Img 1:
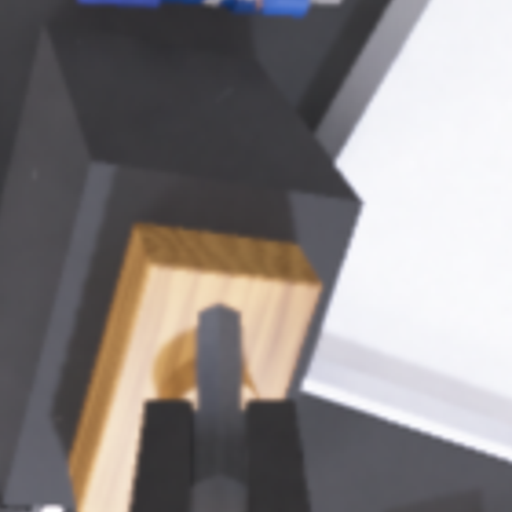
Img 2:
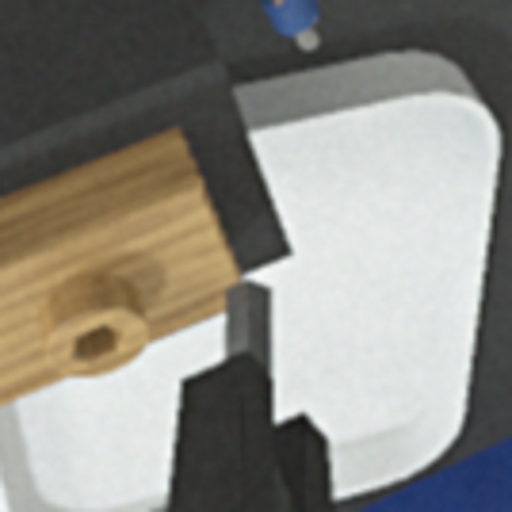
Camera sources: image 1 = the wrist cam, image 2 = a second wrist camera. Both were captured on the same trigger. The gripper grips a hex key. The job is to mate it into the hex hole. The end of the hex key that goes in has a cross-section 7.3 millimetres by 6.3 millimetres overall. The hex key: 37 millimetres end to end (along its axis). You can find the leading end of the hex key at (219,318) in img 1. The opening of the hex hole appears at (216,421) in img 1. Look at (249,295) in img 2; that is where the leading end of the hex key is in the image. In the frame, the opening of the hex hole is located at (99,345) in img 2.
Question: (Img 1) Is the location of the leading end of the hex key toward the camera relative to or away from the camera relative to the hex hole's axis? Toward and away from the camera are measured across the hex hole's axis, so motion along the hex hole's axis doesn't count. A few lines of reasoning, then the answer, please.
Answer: Img 1: tip at (219,318), hex hole at (216,421)
Img 2: tip at (249,295), hex hole at (99,345)
Let g be the gap along the axis, d the offset away from img 1's camera, and s the offset to the right in img 1
s ≈ 6.1 mm
In img 1 it looks -12.7 mm out along the axis: 0.64 g + 0.77 d - 0.02 s = -12.7
In img 2 it looks 20.9 mm across the axis (right is positive): -0.71 d + 0.7 s = 20.9
Solving: g = 8.5 mm, d = -23.4 mm
Answer: toward
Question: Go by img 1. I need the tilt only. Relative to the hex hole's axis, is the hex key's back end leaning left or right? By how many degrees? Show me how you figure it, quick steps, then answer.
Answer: Tip at (219,318)
30 mm back along its center line: (219,497)
If it were straight, that would be at (280,456)
The difference has a component of 72.0 px left
At about 8.44 px/mm, that's 72.0 / 8.44 = 8.5 mm
Its back end leans asin(8.5 / 30) = 16° that way, so its tip points right
Answer: left, 16°
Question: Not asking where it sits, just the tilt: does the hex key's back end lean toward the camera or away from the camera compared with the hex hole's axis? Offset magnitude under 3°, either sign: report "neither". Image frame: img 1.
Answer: away
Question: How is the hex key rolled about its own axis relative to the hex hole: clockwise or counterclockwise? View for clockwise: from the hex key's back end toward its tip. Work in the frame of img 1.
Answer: counterclockwise
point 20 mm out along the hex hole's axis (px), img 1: (250,509)
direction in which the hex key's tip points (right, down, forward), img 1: [0.00, -0.54, 0.84]
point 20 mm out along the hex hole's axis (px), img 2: (129,464)
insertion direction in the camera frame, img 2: [-0.29, -0.60, 0.75]
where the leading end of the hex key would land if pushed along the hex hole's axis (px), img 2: (232,250)
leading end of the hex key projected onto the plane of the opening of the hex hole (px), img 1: (205,287)
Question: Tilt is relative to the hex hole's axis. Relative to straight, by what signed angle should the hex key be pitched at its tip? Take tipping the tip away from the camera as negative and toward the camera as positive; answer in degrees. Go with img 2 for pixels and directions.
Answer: +9°
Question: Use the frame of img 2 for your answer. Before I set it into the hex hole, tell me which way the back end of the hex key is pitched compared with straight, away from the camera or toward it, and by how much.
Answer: Toward the camera by 9°
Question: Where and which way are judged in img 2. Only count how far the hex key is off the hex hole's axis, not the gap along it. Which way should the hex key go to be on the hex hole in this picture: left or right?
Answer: left
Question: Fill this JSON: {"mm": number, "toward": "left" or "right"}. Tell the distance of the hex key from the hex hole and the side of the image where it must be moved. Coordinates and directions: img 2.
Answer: {"mm": 21.8, "toward": "left"}
